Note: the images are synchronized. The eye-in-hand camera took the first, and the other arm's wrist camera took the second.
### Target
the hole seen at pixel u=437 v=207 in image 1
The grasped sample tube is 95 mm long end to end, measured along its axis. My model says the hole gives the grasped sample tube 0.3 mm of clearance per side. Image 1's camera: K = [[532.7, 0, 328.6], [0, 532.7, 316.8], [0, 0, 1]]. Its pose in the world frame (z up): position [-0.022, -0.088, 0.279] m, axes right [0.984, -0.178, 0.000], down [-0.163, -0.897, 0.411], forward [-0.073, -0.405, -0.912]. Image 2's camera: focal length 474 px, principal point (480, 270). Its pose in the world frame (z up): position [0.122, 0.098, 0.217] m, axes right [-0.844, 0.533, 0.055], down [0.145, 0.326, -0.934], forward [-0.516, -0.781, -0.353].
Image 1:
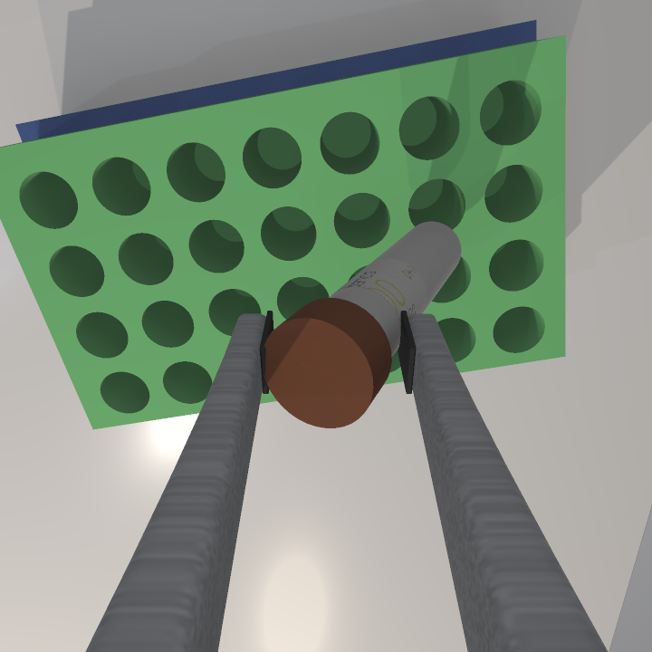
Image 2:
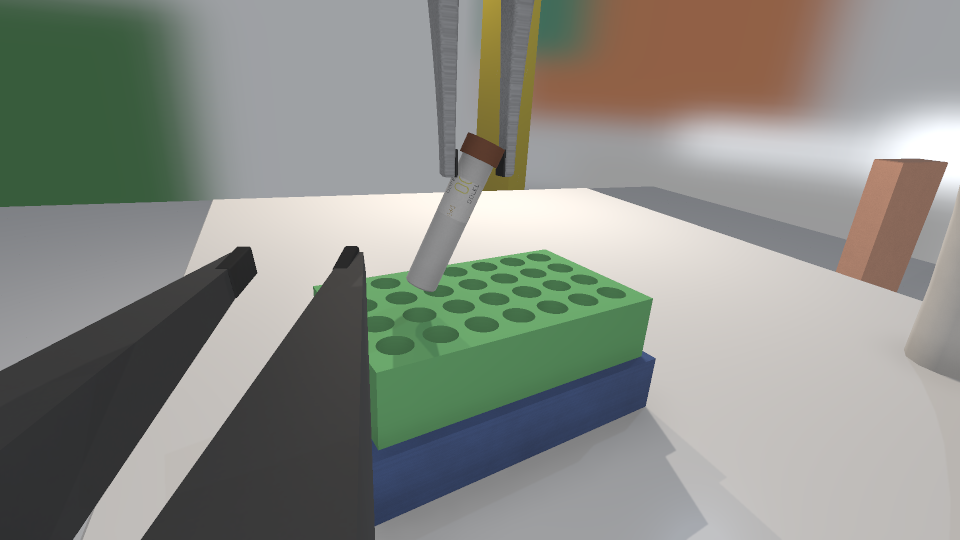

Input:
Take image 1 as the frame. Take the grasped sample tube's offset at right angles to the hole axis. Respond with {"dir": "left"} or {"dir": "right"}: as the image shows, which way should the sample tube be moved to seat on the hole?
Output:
{"dir": "right"}

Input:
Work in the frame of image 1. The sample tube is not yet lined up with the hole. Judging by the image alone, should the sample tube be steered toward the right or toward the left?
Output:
Toward the right
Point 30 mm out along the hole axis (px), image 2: (420, 268)
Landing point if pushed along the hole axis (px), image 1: (425, 237)

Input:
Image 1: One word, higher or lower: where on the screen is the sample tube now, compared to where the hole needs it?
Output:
lower
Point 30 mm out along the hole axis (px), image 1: (455, 229)
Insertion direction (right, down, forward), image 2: [-0.05, 0.93, 0.35]
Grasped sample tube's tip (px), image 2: (420, 284)
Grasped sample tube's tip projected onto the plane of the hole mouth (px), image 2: (420, 306)

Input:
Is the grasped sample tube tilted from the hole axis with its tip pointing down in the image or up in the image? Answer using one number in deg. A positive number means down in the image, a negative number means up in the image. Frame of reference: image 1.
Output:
0.8
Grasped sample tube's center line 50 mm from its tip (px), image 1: (387, 297)

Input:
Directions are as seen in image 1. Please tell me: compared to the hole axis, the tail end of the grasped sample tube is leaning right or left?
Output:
Left

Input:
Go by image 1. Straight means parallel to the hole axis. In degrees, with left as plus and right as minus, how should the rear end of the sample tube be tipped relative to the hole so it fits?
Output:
-23.8°
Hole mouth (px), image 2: (419, 314)
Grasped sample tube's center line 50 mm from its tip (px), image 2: (454, 211)
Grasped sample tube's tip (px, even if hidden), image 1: (432, 249)
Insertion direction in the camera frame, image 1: [0.00, -0.41, 0.91]
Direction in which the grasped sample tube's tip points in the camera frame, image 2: [-0.43, 0.88, 0.19]
